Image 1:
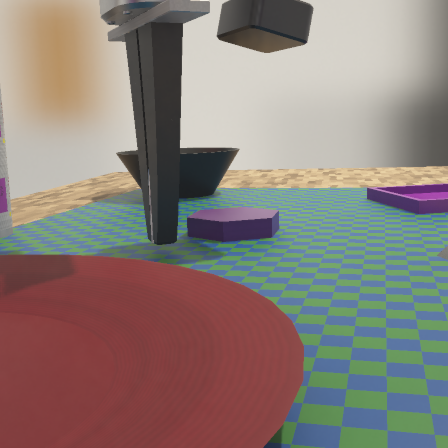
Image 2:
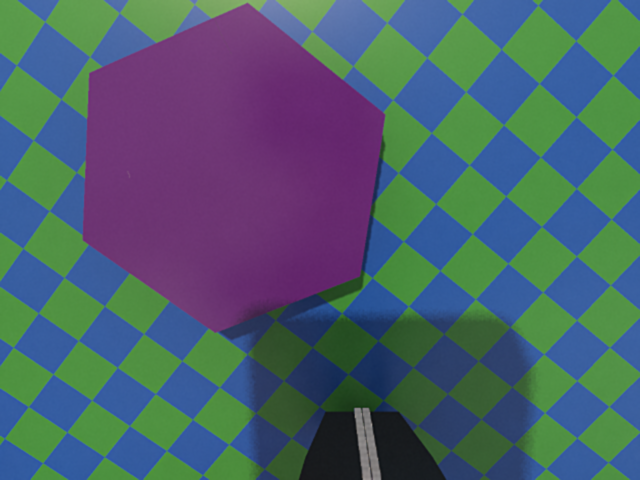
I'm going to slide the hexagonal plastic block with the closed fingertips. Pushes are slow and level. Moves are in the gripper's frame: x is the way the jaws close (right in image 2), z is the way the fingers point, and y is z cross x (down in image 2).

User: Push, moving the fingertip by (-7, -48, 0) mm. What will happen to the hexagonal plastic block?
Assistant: It slides, and turns counterclockwise by about 15° (seen from above).
